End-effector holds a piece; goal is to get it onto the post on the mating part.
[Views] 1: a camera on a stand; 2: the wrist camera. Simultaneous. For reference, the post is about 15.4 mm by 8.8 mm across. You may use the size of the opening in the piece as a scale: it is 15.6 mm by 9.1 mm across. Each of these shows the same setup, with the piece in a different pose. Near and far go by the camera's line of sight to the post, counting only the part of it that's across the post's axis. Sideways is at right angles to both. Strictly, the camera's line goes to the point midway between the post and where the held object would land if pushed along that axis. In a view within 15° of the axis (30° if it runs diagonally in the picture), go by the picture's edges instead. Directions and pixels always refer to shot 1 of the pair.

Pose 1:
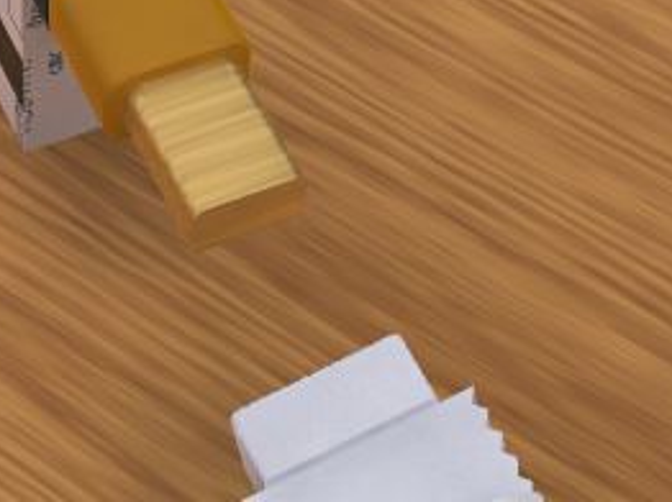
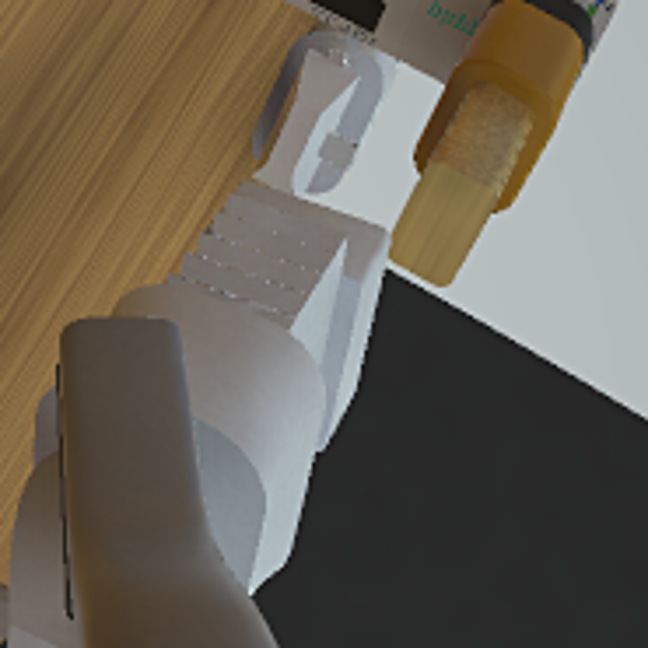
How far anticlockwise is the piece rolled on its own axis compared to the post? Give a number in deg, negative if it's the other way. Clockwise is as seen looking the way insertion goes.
12
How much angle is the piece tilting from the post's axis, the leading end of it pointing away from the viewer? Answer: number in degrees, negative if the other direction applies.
0
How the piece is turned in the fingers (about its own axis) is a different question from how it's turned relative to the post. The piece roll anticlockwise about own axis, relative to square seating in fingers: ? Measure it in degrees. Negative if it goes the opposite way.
0

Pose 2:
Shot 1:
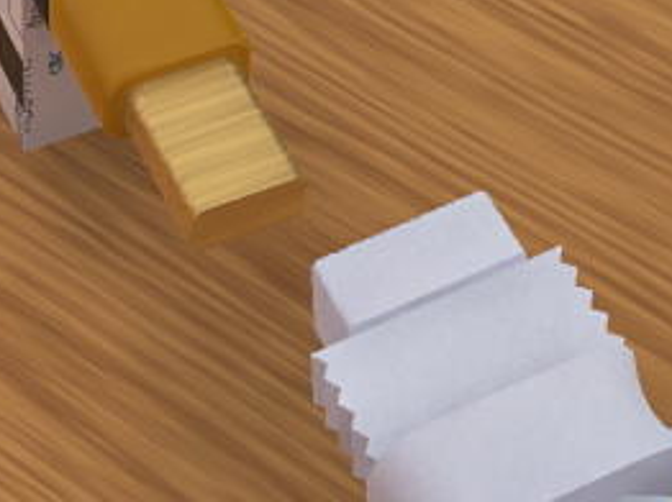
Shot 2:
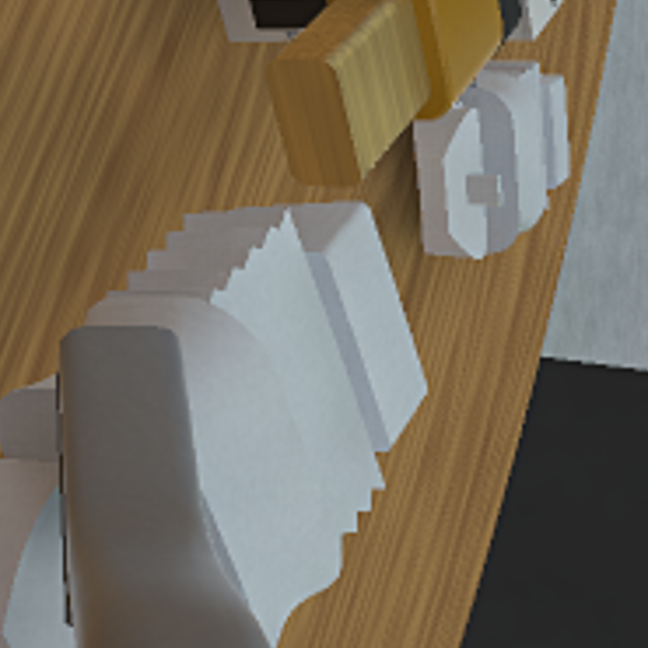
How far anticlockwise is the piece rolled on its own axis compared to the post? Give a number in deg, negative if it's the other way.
7
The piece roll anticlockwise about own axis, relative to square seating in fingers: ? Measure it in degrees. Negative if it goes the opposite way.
29
